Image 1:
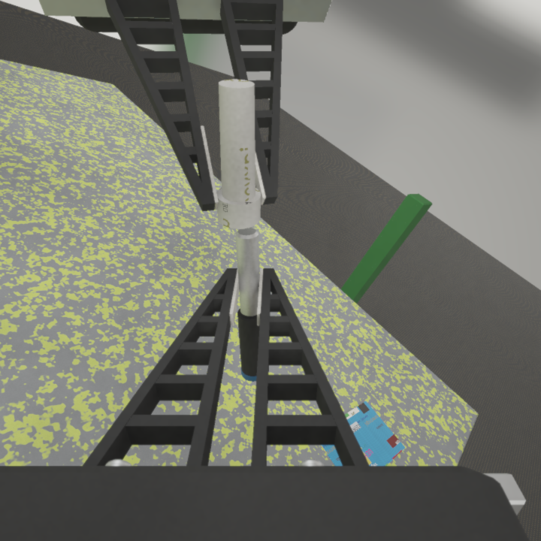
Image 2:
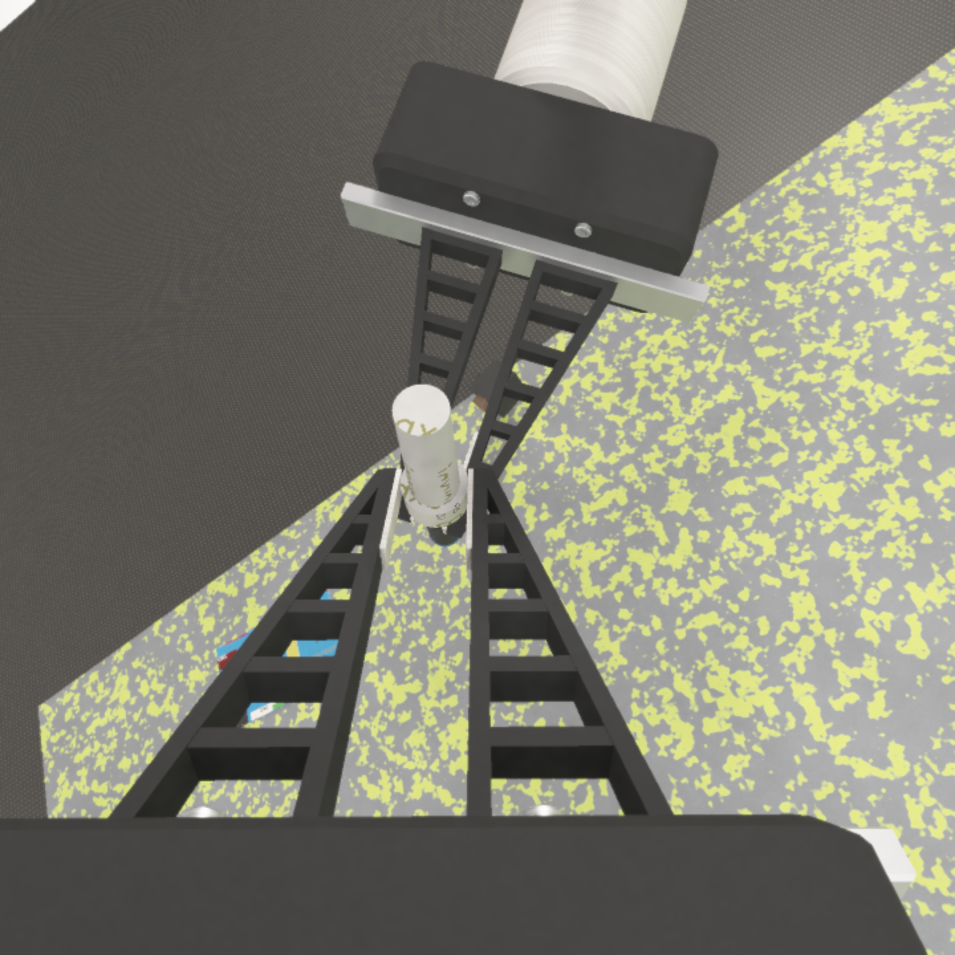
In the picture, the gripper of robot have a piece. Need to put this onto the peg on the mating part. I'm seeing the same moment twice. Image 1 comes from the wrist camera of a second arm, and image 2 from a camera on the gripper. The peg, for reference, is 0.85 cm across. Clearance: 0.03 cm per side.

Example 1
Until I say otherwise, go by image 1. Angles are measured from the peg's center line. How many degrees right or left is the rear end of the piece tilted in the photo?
2° right.

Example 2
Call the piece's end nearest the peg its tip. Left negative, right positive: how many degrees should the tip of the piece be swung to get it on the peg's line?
2°

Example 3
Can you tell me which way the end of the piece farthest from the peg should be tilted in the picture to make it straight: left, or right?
Left

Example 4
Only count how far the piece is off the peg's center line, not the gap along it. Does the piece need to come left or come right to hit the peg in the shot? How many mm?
Right, 3 mm

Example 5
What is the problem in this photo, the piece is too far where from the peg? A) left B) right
A

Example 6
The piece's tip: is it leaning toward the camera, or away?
away

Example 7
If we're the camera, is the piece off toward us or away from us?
away from us
